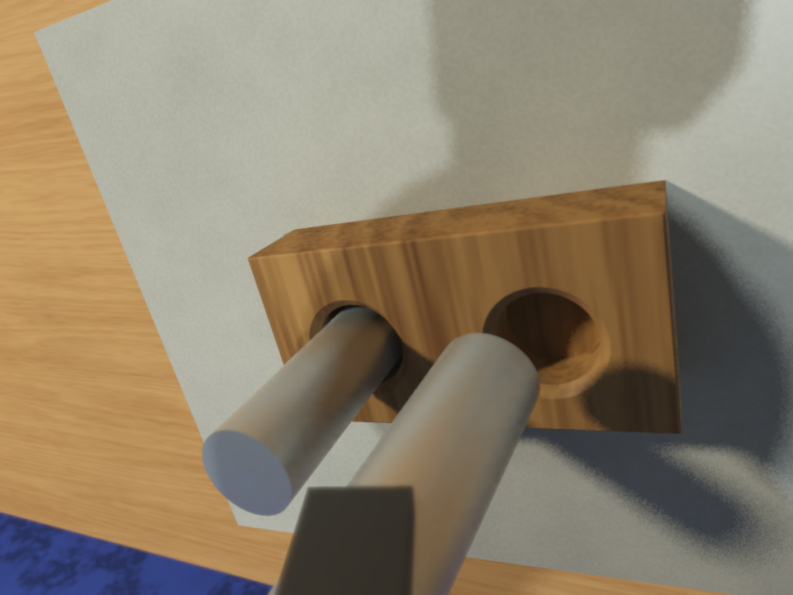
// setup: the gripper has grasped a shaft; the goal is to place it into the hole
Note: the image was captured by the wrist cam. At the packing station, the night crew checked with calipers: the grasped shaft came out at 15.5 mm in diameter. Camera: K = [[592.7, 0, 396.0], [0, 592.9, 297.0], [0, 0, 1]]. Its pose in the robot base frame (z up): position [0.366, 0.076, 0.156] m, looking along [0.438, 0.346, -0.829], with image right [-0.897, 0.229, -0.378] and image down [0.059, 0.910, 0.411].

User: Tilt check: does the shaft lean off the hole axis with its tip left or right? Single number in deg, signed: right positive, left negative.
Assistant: 4

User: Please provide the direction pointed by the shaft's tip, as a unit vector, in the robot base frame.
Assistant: [-0.11, -0.08, -0.99]

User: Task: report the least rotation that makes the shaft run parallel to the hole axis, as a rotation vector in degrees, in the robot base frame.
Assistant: [4, -6, 0]

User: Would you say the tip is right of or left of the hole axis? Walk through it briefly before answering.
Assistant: Tip at (489,376), hole at (543,345)
Gap along the axis ≈ 16.2 mm
Pushed straight in, it lands at (512,328)
Its miss has a component of 35.6 px left
Scale that way ≈ 5.95 px/mm
Offset = 35.6 / 5.95 = 6.0 mm
So: left

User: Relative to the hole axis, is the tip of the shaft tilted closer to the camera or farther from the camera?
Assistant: closer

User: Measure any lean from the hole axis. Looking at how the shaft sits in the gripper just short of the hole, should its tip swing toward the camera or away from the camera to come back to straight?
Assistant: Its tip should swing 7° away from the camera.

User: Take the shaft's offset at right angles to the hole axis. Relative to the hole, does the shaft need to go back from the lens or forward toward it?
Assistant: Back from the lens, 0.8 mm.

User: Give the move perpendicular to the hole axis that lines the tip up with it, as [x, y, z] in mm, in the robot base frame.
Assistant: [-4.9, 3.5, 0.0]

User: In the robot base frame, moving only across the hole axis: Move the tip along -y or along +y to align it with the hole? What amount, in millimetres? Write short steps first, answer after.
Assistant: Move right ≈ 6.0 mm, along [-0.88, 0.47, 0.00]
Move farther from the camera ≈ 0.8 mm, along [0.47, 0.88, 0.00]
y: 6.0 × 0.47 + 0.8 × 0.88 = 3.5 mm
So: +y, 3.5 mm
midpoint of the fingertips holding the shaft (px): (370,573)
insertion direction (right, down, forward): [0.38, -0.41, 0.83]
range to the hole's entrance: 10.5 cm
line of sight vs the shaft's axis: 42 degrees
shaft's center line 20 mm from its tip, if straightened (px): (448,462)
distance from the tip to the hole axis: 6.0 mm
